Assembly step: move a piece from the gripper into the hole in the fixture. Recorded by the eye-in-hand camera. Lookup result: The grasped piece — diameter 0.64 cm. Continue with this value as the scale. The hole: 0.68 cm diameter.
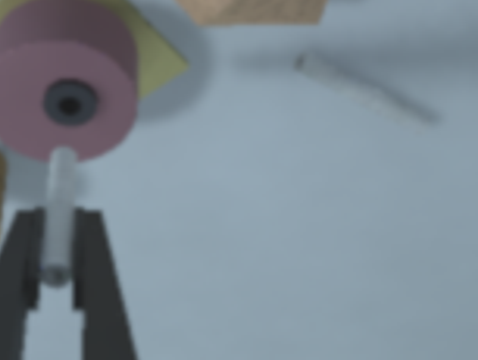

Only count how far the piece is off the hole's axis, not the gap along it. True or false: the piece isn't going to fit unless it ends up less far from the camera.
False
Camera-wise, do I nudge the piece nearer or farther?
farther
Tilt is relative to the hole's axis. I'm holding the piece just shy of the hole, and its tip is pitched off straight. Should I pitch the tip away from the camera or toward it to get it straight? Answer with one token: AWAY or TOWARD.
TOWARD
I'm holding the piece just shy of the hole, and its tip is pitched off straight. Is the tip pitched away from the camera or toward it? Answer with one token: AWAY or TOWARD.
AWAY
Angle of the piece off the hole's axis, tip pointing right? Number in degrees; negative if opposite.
-1
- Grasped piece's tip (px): (63, 158)
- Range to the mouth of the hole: 22.4 cm
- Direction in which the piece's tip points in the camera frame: [0.00, -0.44, 0.90]
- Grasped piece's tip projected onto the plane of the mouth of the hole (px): (70, 95)
